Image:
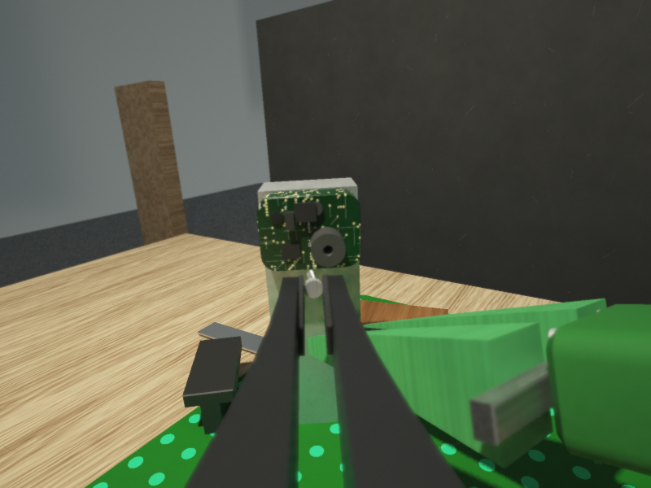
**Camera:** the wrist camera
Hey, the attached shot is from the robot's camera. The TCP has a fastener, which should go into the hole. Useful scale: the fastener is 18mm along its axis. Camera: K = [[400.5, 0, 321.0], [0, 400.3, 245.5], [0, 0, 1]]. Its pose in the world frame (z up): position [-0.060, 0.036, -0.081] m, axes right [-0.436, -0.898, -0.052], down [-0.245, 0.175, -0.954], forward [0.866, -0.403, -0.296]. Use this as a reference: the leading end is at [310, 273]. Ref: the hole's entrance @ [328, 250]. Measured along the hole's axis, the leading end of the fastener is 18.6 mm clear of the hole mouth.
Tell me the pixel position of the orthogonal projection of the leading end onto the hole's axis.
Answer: [330, 264]
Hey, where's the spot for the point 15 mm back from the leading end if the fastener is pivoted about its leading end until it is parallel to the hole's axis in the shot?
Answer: [310, 287]
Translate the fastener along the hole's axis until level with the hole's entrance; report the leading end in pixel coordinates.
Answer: [310, 258]
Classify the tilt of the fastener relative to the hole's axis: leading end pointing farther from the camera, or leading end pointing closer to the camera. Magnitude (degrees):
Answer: Farther, 2°
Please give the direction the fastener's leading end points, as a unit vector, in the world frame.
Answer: [0.94, -0.35, -0.04]
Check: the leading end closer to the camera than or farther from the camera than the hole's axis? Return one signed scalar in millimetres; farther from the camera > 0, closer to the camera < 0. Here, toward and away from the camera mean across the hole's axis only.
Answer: +3.2
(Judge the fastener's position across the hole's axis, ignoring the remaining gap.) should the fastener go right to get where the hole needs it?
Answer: yes
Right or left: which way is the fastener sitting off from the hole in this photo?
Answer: left
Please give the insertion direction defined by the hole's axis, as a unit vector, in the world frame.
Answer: [0.91, -0.41, 0.00]
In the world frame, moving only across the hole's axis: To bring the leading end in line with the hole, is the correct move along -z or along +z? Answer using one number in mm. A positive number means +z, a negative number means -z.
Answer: +3.4
